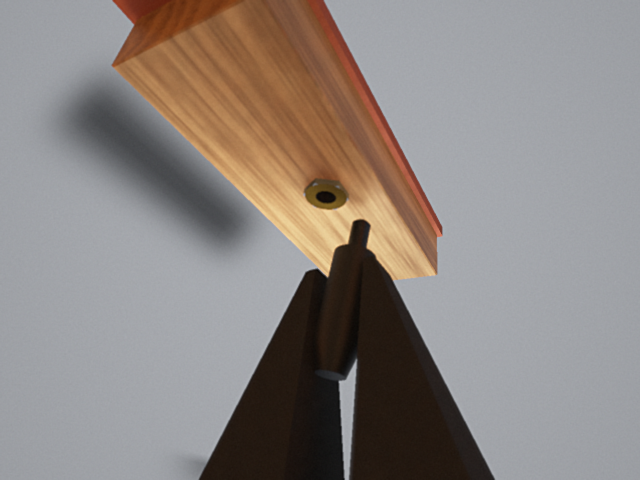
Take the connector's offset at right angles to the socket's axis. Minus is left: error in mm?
11 mm
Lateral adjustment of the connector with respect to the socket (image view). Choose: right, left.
Left
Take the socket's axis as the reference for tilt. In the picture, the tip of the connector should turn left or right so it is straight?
left
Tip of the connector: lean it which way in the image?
Left
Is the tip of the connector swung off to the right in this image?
Yes.
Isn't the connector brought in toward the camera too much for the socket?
No
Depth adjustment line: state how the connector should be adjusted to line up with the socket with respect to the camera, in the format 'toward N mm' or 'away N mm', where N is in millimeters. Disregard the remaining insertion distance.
toward 6 mm
